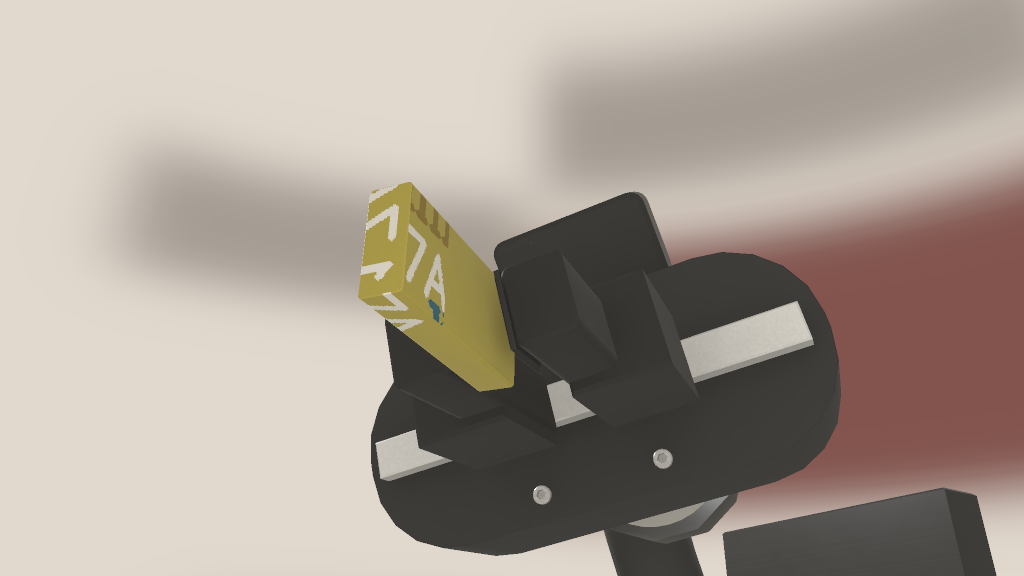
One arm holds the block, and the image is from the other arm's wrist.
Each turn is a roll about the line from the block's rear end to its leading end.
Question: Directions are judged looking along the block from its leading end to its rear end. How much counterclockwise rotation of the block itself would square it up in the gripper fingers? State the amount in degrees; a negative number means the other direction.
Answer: 11
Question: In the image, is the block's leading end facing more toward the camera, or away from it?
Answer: Toward
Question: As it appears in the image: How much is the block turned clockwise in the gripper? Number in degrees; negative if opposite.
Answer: 11
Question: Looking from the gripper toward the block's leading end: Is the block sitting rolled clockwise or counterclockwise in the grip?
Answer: Counterclockwise
